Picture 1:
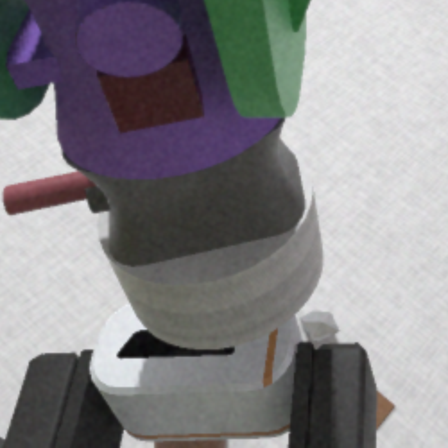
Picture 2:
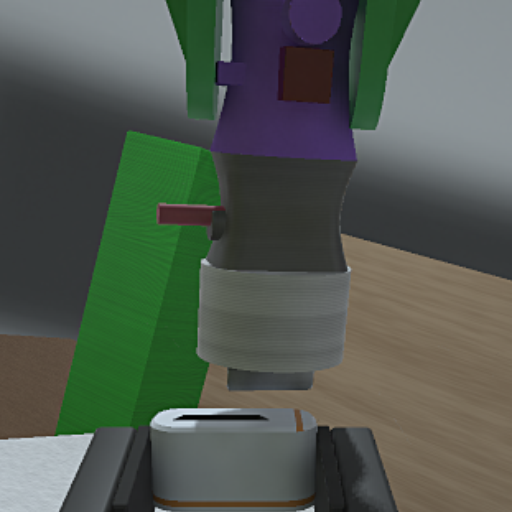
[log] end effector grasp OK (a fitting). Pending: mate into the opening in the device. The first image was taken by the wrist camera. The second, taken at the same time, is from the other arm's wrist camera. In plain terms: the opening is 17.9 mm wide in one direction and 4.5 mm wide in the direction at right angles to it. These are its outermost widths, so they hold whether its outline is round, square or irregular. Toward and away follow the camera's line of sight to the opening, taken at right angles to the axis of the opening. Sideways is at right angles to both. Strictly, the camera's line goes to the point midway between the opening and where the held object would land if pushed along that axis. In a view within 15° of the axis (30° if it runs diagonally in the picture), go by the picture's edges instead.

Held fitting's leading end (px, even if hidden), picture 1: (235, 291)
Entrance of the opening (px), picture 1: (177, 342)
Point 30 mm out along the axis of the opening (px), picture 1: (117, 219)
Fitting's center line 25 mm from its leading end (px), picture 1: (204, 194)
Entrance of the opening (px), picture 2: (221, 417)
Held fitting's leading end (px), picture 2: (268, 387)
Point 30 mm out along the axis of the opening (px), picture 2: (219, 255)
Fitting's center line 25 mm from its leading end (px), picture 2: (277, 257)
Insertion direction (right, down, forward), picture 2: [0.00, 0.97, 0.24]
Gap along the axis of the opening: 4.5 mm
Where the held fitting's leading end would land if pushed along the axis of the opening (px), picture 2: (268, 410)
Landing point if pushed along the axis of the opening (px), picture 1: (241, 307)

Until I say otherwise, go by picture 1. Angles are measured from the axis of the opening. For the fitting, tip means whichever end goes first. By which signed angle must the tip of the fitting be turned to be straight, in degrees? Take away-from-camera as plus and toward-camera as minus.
-5°

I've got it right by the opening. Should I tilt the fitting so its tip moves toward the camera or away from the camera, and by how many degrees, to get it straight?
Tip toward the camera, 5°

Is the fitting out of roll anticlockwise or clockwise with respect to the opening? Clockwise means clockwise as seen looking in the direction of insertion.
Anticlockwise

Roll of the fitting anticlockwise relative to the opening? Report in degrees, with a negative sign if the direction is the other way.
14

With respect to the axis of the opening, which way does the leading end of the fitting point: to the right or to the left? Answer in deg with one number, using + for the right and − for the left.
-1

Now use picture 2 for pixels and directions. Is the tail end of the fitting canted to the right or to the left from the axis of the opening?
Right

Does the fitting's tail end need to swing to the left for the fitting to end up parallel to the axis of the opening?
Yes

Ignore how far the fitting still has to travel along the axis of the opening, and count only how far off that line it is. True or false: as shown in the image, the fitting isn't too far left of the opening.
True

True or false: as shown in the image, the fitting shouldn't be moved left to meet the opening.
False
